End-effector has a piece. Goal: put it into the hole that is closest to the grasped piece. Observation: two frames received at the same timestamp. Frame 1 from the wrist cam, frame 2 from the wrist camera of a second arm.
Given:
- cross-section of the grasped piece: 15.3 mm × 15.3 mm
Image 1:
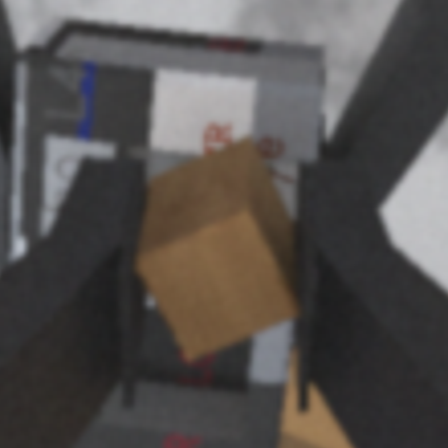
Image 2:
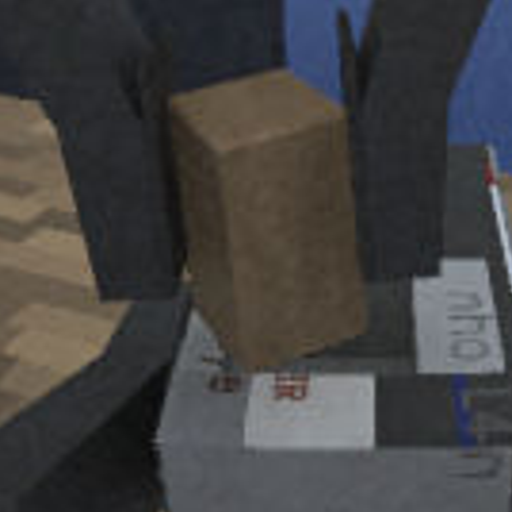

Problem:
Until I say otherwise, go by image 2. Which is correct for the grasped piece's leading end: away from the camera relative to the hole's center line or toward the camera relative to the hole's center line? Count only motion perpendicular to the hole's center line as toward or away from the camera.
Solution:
toward
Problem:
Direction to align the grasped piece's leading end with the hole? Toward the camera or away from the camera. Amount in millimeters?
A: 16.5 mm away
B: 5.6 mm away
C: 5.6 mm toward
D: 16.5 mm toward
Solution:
B
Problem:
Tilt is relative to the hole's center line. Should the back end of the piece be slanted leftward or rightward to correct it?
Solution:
It should be slanted rightward.
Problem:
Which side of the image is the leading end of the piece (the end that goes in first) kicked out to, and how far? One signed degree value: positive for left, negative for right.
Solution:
-3°
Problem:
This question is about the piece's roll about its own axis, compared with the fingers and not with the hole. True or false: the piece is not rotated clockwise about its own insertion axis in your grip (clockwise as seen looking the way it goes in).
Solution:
True
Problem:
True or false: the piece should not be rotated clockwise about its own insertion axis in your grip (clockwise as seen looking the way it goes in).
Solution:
False
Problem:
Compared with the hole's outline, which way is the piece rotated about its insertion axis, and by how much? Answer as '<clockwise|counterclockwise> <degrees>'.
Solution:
counterclockwise 31
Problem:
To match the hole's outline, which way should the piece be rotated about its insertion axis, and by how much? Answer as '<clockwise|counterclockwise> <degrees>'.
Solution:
clockwise 31
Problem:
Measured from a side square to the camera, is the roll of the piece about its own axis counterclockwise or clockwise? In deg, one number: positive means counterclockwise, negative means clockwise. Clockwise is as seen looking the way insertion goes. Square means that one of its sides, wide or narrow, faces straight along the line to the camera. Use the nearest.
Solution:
+23
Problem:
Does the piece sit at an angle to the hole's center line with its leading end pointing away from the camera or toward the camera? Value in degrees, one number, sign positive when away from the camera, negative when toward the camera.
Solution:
+1
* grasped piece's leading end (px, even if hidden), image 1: (223, 200)
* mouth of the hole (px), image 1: (188, 225)
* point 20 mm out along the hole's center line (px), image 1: (171, 287)
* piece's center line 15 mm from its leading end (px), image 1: (220, 243)
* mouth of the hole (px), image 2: (323, 319)
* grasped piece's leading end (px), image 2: (278, 325)
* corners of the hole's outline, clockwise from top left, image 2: (241, 270), (413, 271), (419, 374), (220, 372)
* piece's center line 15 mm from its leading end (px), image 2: (266, 215)
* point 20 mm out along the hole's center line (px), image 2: (319, 175)
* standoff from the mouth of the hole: 3.1 mm
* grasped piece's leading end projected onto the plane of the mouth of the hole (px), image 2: (279, 347)
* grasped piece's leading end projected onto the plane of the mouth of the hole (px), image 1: (225, 191)
